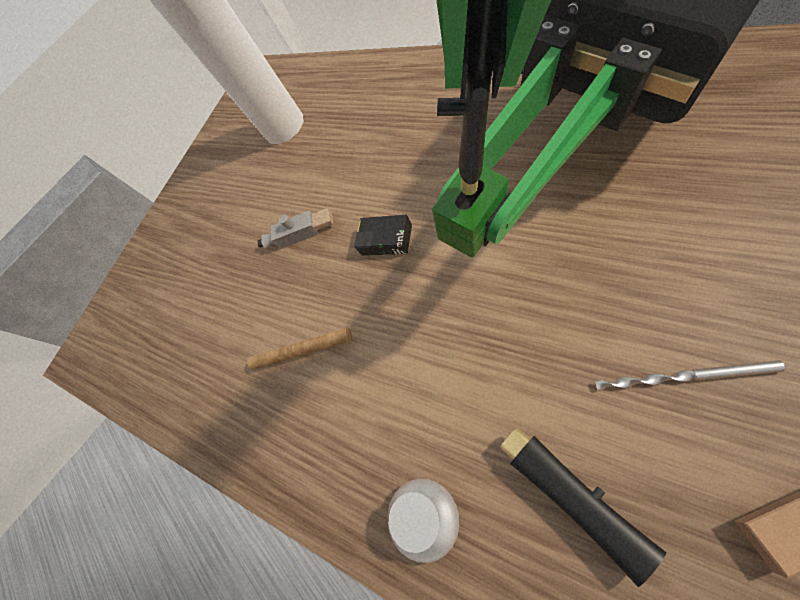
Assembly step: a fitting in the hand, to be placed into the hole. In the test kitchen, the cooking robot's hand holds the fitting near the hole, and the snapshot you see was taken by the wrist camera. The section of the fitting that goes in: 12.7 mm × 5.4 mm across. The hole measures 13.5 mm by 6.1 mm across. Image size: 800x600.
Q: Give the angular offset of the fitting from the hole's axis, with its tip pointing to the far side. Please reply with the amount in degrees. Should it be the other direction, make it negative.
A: -7.8
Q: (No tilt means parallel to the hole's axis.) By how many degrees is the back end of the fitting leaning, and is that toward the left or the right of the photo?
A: 5.2°, toward the right.
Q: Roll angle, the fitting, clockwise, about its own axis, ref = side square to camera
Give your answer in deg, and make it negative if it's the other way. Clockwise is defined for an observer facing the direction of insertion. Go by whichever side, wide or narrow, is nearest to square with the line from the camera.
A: -3.9
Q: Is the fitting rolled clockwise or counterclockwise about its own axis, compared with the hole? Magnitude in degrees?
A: 32.5° counterclockwise
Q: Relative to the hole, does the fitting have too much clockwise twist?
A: No.
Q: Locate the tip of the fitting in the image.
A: (469, 181)
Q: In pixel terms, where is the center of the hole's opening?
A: (469, 194)
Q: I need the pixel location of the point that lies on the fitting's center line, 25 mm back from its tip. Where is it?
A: (474, 120)
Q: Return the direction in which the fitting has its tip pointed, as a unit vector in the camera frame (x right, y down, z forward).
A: [0.09, 0.45, 0.89]
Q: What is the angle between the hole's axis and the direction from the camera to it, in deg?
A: 33.4
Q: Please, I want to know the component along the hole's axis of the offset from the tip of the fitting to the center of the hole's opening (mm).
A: 8.0
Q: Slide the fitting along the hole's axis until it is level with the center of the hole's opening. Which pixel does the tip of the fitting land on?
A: (469, 194)
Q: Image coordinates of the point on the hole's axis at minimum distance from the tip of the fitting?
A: (469, 181)
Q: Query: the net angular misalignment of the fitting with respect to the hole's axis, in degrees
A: 9.4
